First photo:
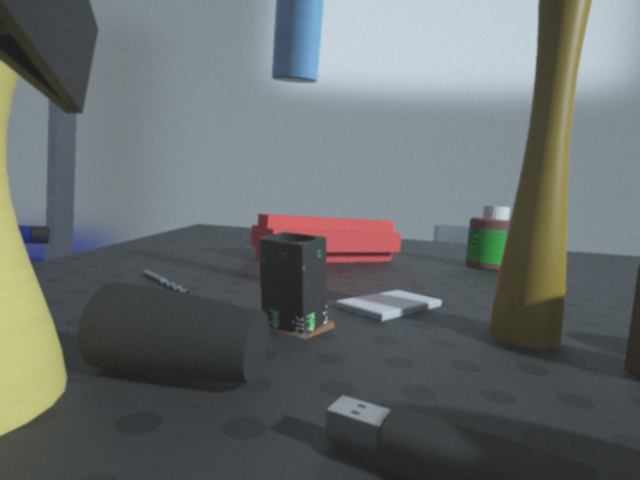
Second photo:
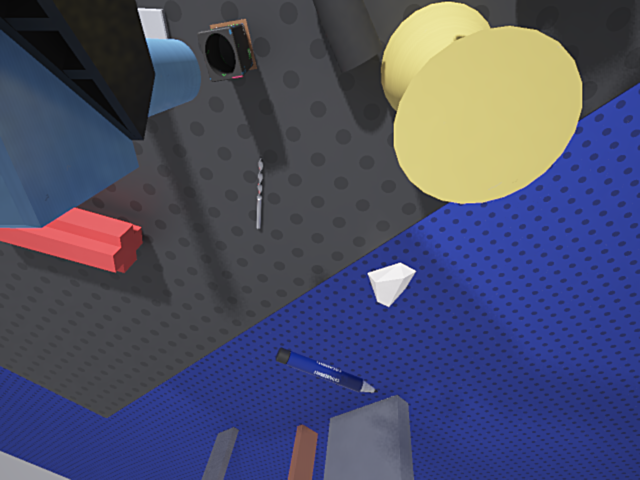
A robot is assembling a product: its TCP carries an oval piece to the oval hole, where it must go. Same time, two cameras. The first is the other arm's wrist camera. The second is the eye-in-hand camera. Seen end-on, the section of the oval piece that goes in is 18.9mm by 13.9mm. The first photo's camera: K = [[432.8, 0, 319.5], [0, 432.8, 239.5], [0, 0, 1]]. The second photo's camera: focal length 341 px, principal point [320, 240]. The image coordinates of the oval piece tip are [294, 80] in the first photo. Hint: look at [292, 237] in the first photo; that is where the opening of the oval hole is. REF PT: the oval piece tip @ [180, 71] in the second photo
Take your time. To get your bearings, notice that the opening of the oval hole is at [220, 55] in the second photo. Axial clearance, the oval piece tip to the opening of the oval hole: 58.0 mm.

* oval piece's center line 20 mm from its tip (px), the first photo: [298, 20]
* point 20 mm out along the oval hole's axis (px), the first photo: [291, 186]
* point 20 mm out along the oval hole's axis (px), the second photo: [210, 61]
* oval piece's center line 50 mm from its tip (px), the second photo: [92, 85]
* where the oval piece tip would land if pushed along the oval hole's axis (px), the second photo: [219, 51]
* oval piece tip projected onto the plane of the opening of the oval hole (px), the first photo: [296, 237]
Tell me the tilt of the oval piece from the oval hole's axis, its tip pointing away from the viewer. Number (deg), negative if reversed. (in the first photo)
2.9
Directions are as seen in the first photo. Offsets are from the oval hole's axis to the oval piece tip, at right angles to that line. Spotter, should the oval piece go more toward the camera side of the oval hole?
No
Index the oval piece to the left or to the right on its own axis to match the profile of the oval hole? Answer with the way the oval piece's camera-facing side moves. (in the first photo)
right
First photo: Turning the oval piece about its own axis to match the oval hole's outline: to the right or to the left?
right
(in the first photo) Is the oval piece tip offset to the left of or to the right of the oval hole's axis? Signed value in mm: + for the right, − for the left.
1.5
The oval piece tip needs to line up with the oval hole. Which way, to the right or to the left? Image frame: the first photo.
left
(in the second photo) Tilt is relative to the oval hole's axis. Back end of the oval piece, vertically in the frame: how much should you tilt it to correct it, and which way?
5.7°, down
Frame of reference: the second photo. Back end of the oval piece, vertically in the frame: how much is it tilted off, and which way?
5.7°, up
